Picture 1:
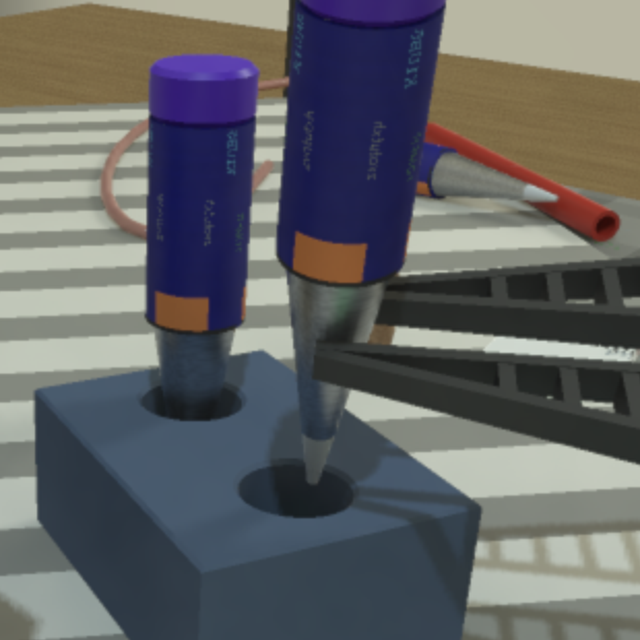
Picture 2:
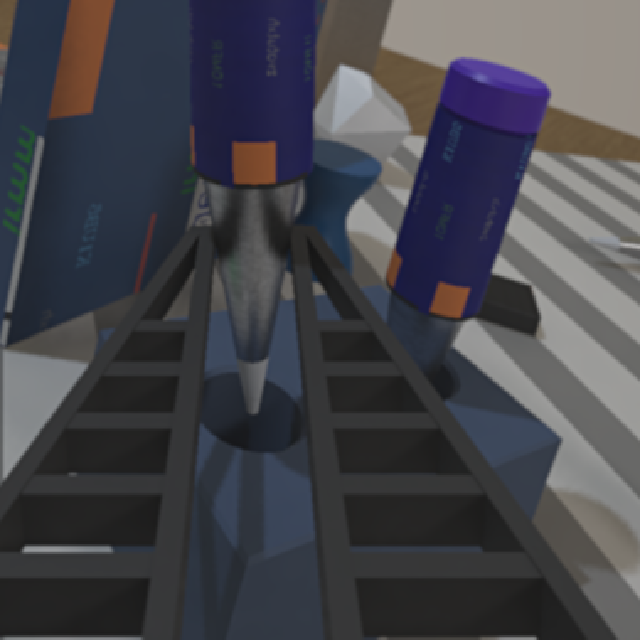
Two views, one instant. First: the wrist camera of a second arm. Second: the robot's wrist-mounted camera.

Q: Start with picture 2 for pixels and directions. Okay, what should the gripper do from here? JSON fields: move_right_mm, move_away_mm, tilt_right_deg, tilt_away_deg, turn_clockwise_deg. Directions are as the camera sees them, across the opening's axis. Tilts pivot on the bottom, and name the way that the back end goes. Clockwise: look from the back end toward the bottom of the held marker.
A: {"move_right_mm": -0.6, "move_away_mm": 2.5, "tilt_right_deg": 13, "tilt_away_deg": 4, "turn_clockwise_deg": 0}
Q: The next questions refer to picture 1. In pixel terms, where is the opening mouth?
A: [295, 487]
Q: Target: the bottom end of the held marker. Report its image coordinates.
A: [312, 480]
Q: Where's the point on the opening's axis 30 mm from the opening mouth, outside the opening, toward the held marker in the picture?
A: [309, 312]
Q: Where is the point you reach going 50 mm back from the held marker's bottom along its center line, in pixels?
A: [345, 206]
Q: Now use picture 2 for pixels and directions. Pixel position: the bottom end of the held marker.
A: [252, 410]
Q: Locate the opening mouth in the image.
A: [250, 405]
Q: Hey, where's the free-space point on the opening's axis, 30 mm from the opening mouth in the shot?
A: [294, 243]
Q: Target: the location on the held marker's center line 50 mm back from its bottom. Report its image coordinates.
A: [252, 116]
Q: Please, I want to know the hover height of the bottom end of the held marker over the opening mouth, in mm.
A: 1.3 mm
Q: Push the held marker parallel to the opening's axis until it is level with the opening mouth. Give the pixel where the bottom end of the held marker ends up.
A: [250, 417]
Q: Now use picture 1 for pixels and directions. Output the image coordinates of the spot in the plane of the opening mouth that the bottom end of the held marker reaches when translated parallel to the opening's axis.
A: [312, 488]
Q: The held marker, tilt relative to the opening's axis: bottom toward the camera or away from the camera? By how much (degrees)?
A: away, 13 degrees
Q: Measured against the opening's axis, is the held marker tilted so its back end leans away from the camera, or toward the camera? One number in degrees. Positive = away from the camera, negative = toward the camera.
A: -13
